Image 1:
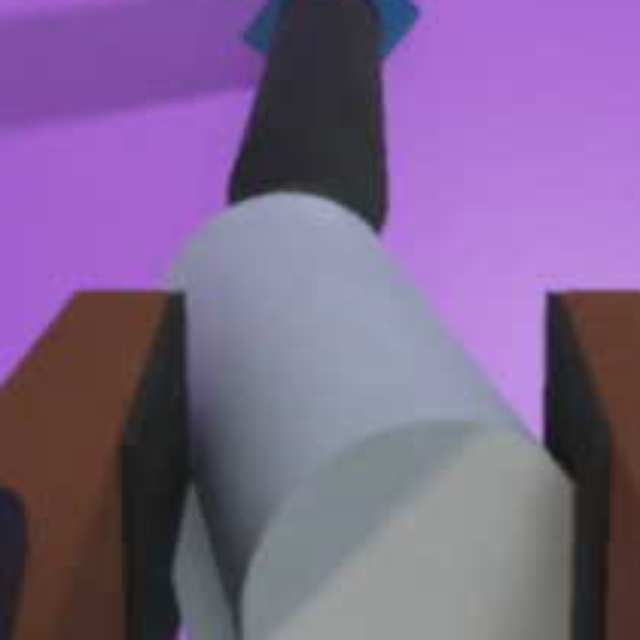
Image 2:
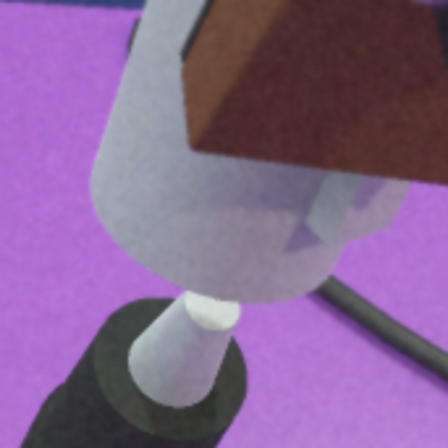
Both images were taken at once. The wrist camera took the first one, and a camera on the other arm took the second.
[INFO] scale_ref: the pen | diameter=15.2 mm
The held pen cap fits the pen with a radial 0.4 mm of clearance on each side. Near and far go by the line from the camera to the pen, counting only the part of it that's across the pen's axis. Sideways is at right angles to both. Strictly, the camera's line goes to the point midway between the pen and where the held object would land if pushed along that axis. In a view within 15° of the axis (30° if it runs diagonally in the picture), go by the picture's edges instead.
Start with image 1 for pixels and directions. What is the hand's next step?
Tilt the held pen cap's back end 15° left, pivoting on its leading end. Move the held pen cap 1.2 mm right and 4.2 mm away from the camera. Then push it straight on.
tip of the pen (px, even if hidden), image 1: (295, 300)
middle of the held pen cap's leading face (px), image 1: (278, 311)
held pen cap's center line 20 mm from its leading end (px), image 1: (343, 437)
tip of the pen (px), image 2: (212, 305)
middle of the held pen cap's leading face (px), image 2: (215, 214)
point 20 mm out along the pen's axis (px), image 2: (309, 157)
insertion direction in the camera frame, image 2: [-0.34, 0.48, 0.81]
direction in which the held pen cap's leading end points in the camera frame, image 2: [-0.31, 0.69, 0.66]
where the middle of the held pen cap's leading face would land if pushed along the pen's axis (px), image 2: (160, 306)
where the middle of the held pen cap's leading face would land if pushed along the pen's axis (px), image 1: (287, 250)
